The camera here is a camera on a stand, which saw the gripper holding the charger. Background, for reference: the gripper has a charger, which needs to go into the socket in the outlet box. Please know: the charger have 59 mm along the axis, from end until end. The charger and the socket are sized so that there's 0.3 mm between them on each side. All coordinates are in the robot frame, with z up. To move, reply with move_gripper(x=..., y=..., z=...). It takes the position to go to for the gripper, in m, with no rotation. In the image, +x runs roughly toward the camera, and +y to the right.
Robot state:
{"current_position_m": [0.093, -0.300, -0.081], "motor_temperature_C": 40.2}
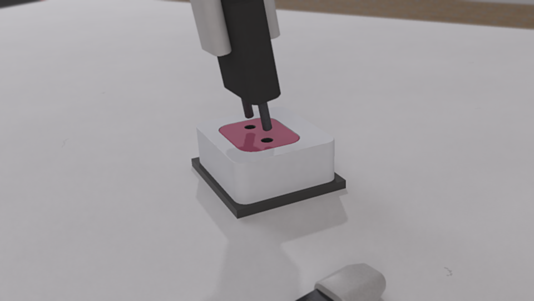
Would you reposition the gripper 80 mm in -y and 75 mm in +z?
move_gripper(x=0.093, y=-0.380, z=-0.006)
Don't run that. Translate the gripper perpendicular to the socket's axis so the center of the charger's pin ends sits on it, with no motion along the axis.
move_gripper(x=0.092, y=-0.300, z=-0.081)
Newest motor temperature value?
40.2 C
